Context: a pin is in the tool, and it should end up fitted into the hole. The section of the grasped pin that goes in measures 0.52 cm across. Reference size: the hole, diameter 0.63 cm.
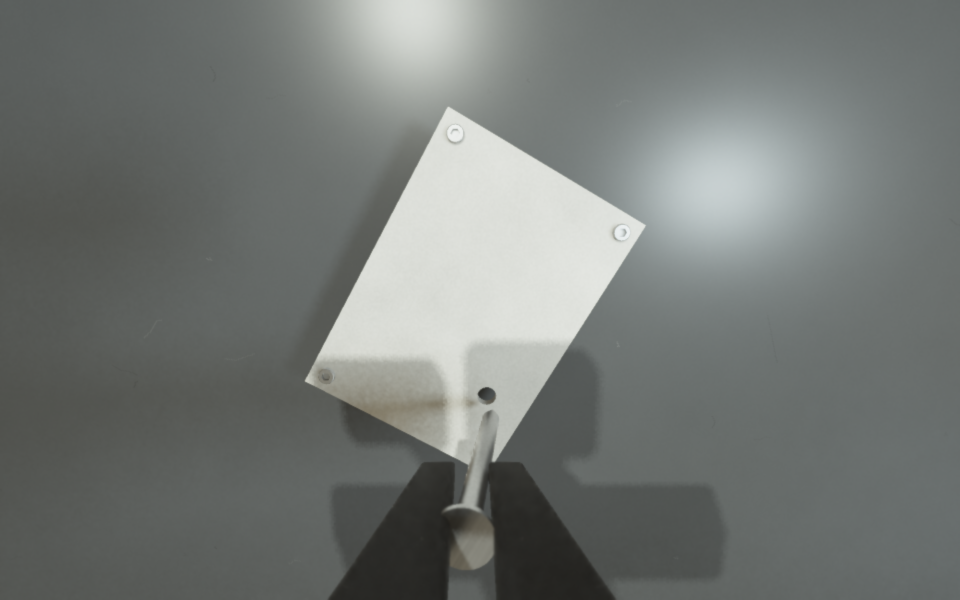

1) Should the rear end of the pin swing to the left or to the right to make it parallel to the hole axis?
Right
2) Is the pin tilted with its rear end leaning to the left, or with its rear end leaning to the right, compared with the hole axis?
Left
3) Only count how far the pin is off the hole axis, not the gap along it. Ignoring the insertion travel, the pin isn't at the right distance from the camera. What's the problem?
It's too far from the camera.
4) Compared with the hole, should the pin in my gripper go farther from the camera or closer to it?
It should go closer to the camera.
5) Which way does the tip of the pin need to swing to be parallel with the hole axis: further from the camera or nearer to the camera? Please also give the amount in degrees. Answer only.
Nearer, 7 deg
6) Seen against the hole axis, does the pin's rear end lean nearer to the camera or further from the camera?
Nearer
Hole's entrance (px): (486, 395)
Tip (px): (492, 410)
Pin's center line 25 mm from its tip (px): (485, 442)
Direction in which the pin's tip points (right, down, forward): [0.12, -0.09, 0.99]
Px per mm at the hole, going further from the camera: 2.8
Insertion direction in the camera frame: [0.00, -0.21, 0.98]
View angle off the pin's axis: 20 deg
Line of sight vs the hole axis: 24 deg
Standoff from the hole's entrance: 7.1 mm
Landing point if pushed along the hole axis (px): (491, 400)
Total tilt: 10 deg
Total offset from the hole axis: 2.4 mm
